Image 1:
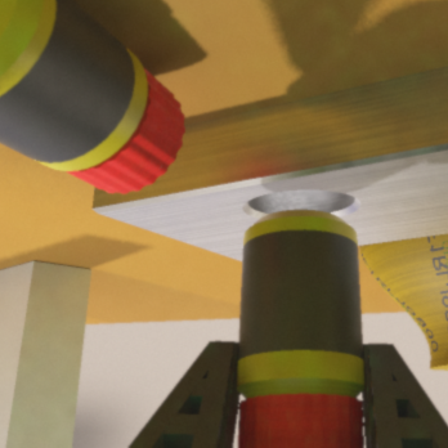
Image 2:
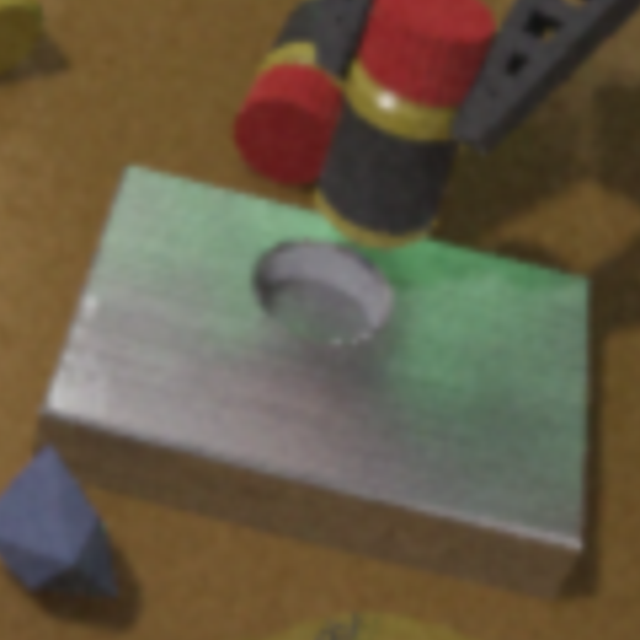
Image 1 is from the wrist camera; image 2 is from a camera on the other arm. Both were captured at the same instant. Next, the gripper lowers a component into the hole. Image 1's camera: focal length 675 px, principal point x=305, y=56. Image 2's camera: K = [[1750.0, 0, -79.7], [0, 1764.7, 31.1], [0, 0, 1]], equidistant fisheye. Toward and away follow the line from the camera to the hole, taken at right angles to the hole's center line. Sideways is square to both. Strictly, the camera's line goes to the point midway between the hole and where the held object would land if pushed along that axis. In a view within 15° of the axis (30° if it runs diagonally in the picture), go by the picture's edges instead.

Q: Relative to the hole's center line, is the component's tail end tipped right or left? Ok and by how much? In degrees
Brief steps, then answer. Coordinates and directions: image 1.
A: Leading end at x=300, y=226
30 mm back along its center line: x=301, y=410
If it were straight, that would be at x=306, y=411
The difference has a component of 4.9 px left
At about 6.25 px/mm, that's 4.9 / 6.25 = 0.8 mm
Its tail end leans asin(0.8 / 30) = 2° that way, so its leading end points right
Answer: Left, 2°
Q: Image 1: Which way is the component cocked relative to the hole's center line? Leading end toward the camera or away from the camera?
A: Away
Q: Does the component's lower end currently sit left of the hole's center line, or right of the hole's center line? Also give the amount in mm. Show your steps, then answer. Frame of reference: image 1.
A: Leading end at x=300, y=226, hole at x=301, y=207
Gap along the axis ≈ 7.1 mm
Pushed straight in, it lands at x=299, y=188
Its miss has a component of 1.7 px left
Scale that way ≈ 5.09 px/mm
Offset = 1.7 / 5.09 = 0.3 mm
Answer: Left, 0.3 mm
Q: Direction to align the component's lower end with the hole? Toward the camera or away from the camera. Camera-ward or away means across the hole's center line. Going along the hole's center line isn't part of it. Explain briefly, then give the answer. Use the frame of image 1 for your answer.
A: Image 1: leading end at x=300, y=226, hole at x=301, y=207
Image 2: leading end at x=370, y=218, hole at x=322, y=288
Let g be the gap along the axis, d the offset away from image 1's camera, and s the offset to the right in image 1
s ≈ -0.3 mm
In image 1 it looks 3.4 mm out along the axis: 0.96 g + 0.27 d = 3.4
In image 2 it looks 13.7 mm out along the axis: 0.73 g - 0.64 d - 0.24 s = 13.7
Solving: g = 7.2 mm, d = -13.1 mm
Answer: Away
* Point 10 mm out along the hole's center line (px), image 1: x=303, y=257
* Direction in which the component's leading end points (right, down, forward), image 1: [-0.01, -0.82, 0.57]
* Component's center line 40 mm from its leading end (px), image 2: x=435, y=13
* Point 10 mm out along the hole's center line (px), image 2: x=335, y=245
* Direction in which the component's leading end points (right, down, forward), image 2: [-0.12, 0.85, 0.52]
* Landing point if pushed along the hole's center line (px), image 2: x=360, y=248
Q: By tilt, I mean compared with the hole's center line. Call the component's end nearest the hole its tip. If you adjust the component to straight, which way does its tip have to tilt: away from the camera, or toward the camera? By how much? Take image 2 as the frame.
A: Away from the camera, 7 degrees
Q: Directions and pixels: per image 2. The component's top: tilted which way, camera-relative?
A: Away from the camera.
